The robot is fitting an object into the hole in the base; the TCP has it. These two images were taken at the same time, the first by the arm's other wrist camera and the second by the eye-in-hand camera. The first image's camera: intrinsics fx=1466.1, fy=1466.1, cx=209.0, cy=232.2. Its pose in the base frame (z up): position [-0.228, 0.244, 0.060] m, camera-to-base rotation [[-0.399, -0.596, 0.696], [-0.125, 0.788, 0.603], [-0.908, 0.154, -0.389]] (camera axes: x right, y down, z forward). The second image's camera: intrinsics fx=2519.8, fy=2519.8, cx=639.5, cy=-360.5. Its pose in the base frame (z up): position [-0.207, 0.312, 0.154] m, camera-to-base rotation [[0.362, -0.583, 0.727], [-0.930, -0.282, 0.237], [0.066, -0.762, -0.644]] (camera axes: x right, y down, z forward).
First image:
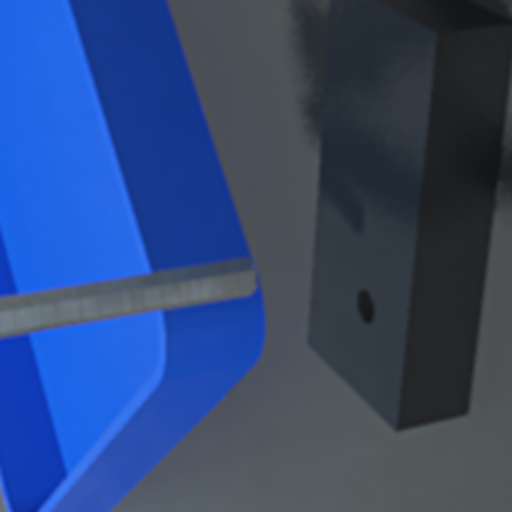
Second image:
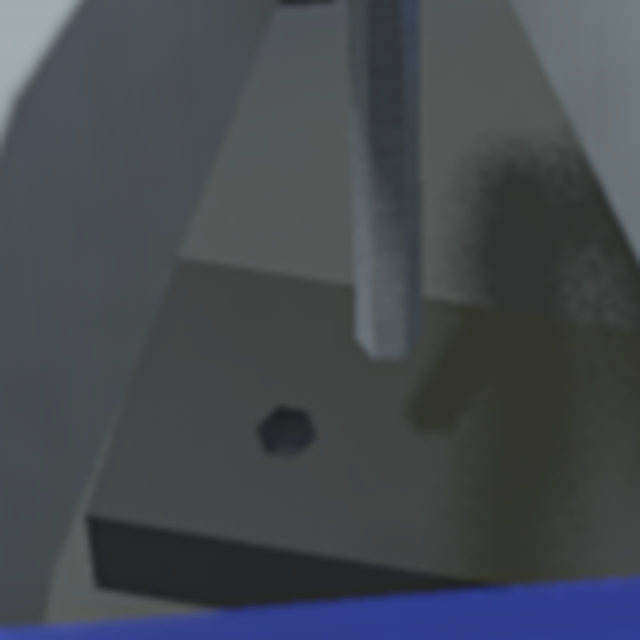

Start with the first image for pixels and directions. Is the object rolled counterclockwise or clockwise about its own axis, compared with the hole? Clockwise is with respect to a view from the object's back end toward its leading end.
Counterclockwise
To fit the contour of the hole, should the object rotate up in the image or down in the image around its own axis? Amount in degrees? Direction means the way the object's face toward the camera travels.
Down, 14°
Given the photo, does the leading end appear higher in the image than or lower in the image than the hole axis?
Higher
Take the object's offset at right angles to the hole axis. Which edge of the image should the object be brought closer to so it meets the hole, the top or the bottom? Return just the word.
bottom
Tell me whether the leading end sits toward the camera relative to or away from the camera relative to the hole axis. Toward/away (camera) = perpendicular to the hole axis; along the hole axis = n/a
Toward
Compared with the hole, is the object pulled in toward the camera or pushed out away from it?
Pulled in
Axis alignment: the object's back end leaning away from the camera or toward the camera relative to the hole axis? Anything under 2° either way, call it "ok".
Away
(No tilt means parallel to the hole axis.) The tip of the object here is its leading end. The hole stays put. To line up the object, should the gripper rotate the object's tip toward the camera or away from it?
Rotate the tip 5° away from the camera.
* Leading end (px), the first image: (251, 275)
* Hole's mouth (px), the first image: (365, 306)
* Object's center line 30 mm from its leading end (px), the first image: (24, 313)
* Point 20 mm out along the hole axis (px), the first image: (235, 332)
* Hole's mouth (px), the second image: (286, 431)
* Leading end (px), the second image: (389, 337)
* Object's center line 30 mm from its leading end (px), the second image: (384, 63)
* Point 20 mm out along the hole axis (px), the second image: (280, 291)
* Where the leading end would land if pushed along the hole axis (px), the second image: (388, 470)
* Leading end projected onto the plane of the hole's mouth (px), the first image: (378, 252)
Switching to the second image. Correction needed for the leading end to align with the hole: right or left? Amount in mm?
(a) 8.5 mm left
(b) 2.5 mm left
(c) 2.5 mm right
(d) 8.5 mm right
a
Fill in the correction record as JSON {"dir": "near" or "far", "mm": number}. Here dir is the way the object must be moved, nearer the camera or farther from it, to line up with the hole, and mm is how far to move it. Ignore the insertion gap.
{"dir": "far", "mm": 4.3}
